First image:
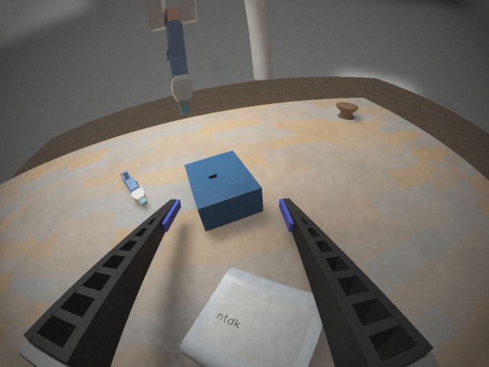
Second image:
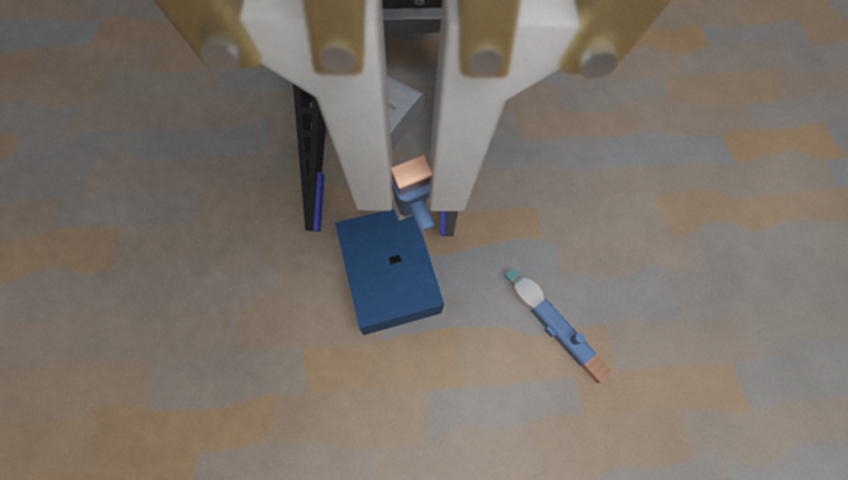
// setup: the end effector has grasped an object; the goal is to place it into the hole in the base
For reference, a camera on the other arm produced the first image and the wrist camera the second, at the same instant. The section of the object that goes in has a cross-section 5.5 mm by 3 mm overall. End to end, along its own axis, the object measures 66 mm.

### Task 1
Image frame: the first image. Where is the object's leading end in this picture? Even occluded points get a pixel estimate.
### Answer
(185, 113)
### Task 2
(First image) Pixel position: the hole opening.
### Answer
(212, 176)
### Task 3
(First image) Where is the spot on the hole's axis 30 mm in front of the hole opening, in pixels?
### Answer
(203, 136)
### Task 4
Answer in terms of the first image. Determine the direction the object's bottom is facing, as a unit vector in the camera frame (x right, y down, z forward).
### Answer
[0.14, 0.93, 0.33]
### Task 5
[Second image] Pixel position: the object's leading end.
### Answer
(409, 210)
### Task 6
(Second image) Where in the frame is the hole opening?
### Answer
(394, 259)
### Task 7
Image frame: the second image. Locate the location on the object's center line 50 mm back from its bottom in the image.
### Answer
(410, 185)
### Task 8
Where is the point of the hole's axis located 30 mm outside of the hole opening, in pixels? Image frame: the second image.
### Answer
(392, 235)
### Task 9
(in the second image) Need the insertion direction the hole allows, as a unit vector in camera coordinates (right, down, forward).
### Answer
[-0.04, 0.39, 0.92]
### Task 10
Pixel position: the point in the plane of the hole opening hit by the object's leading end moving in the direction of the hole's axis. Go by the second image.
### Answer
(408, 253)
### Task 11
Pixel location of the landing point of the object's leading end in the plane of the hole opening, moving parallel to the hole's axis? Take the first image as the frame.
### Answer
(203, 181)
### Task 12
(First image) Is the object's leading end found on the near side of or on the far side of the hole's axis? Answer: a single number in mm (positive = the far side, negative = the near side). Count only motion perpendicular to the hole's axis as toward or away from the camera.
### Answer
-2.0
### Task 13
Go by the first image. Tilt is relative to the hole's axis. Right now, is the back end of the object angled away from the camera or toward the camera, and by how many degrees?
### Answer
Away from the camera, 18 degrees
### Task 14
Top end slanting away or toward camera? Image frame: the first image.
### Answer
away
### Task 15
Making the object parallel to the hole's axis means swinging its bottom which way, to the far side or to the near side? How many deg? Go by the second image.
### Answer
Near side, 19°
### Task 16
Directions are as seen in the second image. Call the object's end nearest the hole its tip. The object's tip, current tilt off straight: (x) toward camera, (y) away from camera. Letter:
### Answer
y
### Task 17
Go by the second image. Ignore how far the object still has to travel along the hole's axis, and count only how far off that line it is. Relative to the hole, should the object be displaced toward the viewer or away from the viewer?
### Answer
Toward the viewer
